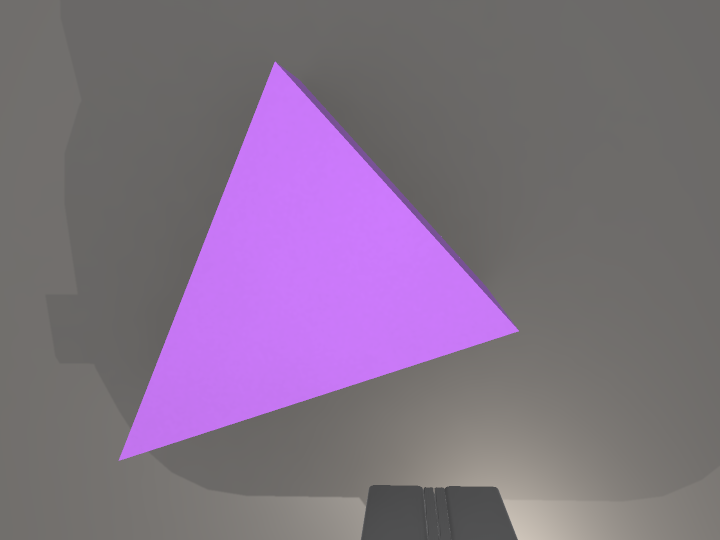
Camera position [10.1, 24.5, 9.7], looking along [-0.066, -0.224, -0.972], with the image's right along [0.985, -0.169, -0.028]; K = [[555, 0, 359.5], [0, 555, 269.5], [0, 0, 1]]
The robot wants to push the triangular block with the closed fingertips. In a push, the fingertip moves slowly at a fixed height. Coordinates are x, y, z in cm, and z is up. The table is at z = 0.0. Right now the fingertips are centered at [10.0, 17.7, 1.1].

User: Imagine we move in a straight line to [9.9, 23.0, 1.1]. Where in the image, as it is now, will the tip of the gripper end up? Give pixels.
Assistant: [378, 241]

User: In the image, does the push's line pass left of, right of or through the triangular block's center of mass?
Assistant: Right of it

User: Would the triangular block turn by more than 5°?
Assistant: Yes.
